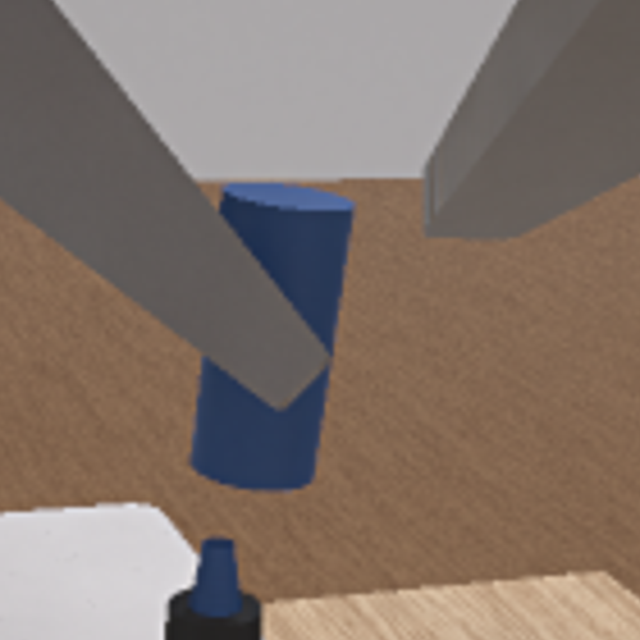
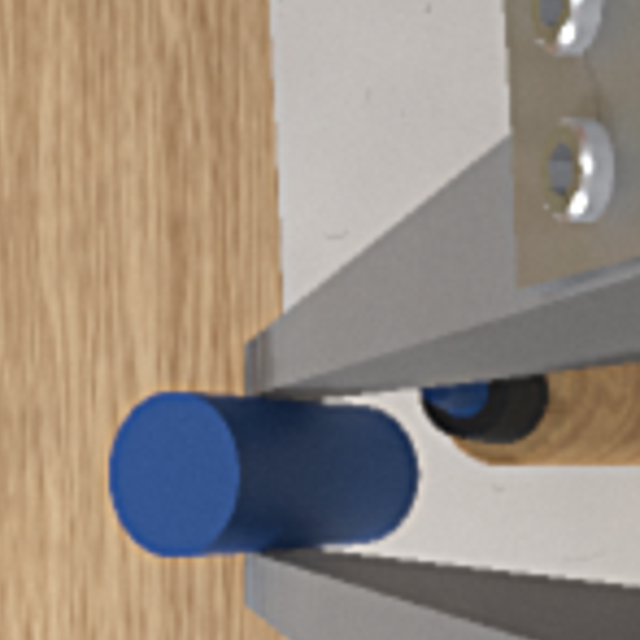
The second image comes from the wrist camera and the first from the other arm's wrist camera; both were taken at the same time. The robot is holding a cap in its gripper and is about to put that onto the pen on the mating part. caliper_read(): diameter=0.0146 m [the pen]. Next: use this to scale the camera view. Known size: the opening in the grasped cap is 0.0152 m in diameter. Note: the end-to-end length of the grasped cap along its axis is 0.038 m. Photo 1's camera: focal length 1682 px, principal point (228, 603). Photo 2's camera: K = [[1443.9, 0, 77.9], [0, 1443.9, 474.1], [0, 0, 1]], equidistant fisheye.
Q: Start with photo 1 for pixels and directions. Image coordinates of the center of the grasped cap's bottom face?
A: (251, 470)
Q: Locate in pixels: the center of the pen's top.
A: (218, 543)
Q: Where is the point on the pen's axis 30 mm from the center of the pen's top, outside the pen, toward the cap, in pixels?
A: (229, 324)
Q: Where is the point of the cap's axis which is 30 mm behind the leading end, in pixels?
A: (280, 257)
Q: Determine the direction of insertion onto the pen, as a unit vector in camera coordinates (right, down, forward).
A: [-0.05, 0.91, 0.41]
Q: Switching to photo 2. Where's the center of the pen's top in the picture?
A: (435, 386)
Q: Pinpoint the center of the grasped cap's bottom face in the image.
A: (359, 474)
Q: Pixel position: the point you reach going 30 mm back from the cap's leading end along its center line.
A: (217, 474)
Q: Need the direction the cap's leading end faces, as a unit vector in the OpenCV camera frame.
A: [0.67, 0.00, 0.74]
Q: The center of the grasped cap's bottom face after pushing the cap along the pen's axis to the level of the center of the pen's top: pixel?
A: (379, 474)
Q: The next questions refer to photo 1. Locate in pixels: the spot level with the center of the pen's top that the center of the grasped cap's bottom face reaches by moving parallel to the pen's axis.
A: (249, 509)
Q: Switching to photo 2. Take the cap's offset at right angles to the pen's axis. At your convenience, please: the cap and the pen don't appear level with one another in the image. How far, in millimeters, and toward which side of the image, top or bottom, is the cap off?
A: Toward the bottom, 11.5 mm
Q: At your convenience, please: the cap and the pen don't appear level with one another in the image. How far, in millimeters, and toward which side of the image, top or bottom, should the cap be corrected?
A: Toward the top, 11.5 mm
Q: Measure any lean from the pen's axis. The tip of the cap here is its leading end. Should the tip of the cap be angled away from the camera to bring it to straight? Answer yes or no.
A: yes
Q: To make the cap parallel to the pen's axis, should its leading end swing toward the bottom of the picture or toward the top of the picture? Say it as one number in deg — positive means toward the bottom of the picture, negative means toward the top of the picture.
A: 0
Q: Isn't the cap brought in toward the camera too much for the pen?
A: No
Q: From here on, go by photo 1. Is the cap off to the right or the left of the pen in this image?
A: The right
